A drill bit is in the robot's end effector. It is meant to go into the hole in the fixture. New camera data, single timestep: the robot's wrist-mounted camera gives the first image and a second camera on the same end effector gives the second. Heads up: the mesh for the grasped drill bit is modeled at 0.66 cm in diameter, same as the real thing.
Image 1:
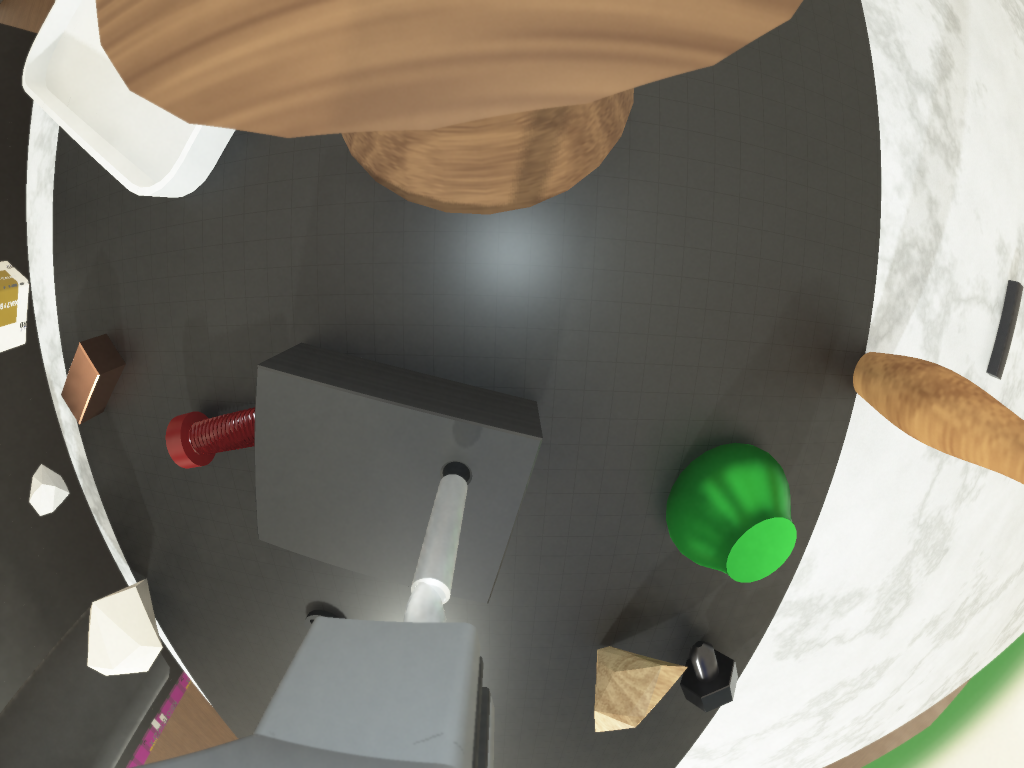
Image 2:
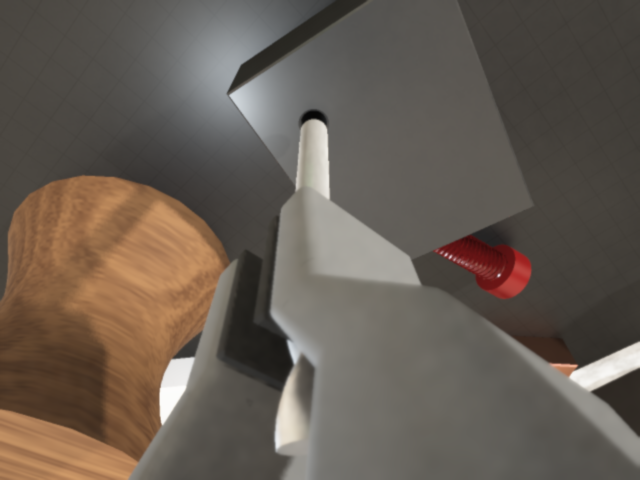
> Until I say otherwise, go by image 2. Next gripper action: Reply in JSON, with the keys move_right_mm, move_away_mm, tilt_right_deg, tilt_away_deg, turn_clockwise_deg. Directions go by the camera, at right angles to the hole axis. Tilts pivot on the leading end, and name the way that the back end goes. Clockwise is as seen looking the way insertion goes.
{"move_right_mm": -0.1, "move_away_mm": 0.0, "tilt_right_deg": 0, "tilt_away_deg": 0, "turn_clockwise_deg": 0}
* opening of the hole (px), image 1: [456, 474]
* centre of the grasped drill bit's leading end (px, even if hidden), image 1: [453, 485]
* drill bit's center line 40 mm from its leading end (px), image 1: [426, 611]
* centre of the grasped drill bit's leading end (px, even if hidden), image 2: [313, 131]
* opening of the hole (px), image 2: [313, 123]
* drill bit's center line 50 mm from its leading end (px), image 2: [310, 257]
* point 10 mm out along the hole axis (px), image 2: [313, 140]
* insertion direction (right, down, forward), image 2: [0.00, -0.60, 0.80]
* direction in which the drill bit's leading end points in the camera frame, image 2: [0.00, -0.60, 0.80]
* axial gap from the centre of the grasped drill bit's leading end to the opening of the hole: 4.8 mm
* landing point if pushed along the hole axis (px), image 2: [314, 123]
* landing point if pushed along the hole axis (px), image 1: [456, 475]
